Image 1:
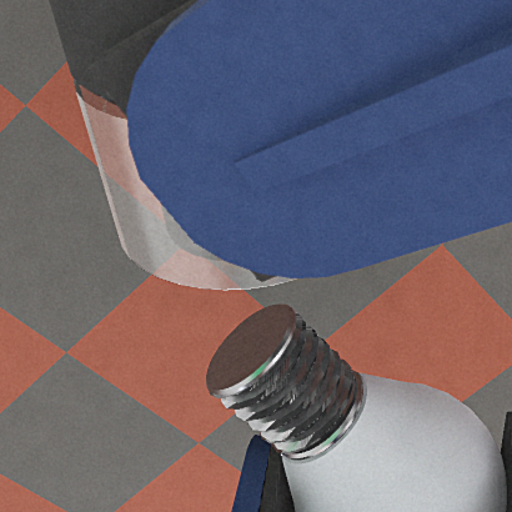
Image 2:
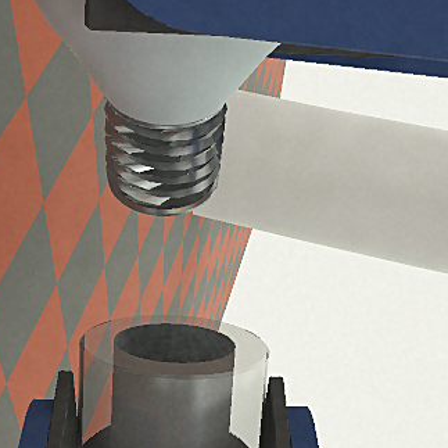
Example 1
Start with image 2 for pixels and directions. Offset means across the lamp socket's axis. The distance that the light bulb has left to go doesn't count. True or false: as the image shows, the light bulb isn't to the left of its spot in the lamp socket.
False
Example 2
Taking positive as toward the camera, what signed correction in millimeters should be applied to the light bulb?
+3.9 mm
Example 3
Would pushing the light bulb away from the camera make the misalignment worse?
Yes
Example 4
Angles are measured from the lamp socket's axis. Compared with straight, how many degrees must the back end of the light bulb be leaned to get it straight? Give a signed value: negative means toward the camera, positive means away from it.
+35°
